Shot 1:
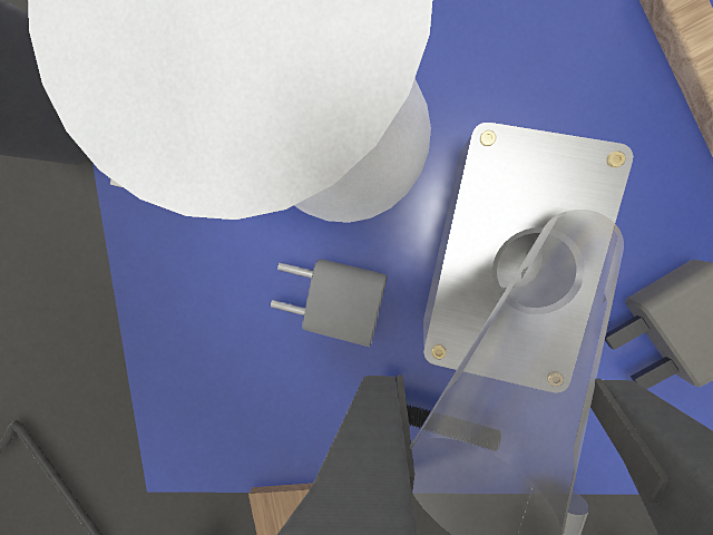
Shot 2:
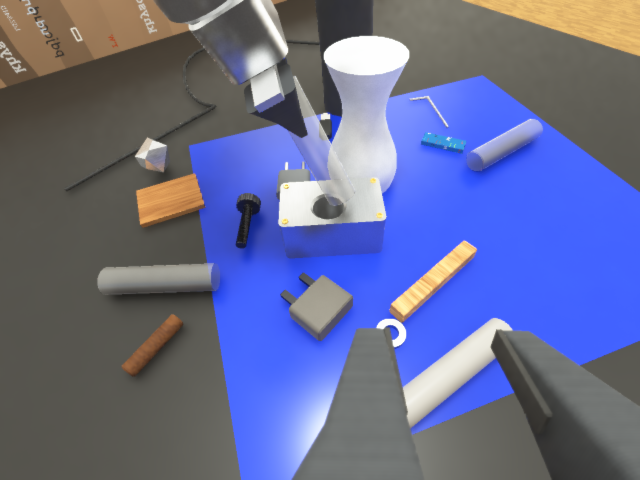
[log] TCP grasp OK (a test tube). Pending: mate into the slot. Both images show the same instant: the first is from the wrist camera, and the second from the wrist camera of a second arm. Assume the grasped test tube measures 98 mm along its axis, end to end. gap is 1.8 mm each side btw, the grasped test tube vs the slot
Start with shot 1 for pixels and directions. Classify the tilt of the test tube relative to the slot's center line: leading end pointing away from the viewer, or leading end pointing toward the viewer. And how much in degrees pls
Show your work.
Leading end at (580, 243)
50 mm back along its center line: (545, 328)
If it were straight, that would be at (674, 260)
The difference has a component of 75.1 px toward the viewer
At about 4.93 px/mm, that's 75.1 / 4.93 = 15.2 mm
Its back end leans asin(15.2 / 50) = 18° that way, so its leading end points away from the viewer
Final answer: Away, 18°
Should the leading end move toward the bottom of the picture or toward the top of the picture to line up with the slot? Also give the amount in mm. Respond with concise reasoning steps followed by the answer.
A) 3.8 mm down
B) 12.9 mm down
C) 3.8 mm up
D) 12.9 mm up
Leading end at (580, 243), slot at (537, 271)
Gap along the axis ≈ 14.5 mm
Pushed straight in, it lands at (564, 241)
Its miss has a component of 36.9 px toward the top of the picture
Scale that way ≈ 2.87 px/mm
Offset = 36.9 / 2.87 = 12.9 mm
Final answer: B
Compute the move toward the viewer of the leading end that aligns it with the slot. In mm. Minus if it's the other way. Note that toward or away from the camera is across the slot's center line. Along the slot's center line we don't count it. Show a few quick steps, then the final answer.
Shot 1: leading end at (580, 243), slot at (537, 271)
Shot 2: leading end at (342, 198), slot at (328, 205)
Let g be the gap along the axis, d the offset away from shot 1's camera, and s the offset downward in shot 1
s ≈ -12.9 mm
In shot 1 it looks 7.0 mm out along the axis: 0.28 g + 0.95 d + 0.13 s = 7.0
In shot 2 it looks 5.6 mm out along the axis: 0.69 g - 0.72 d + 0.08 s = 5.6
Solving: g = 14.6 mm, d = 4.8 mm
Final answer: +4.8
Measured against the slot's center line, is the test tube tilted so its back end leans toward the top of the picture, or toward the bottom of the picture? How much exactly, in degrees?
Down, 27°
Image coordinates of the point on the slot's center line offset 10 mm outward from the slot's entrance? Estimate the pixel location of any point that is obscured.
(545, 275)
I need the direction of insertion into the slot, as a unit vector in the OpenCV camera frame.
[0.15, -0.12, 0.98]
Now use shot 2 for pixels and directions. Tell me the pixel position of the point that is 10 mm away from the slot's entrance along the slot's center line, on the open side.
(327, 197)
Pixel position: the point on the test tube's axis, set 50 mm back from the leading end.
(313, 144)
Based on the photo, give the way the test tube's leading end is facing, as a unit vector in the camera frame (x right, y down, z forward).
[0.47, 0.78, 0.42]
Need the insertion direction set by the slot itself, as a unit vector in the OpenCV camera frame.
[0.06, 0.63, 0.78]
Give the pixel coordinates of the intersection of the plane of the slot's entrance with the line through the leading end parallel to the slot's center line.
(343, 210)
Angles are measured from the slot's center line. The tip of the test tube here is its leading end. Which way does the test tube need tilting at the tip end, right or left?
Left
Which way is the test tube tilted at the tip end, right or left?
Right
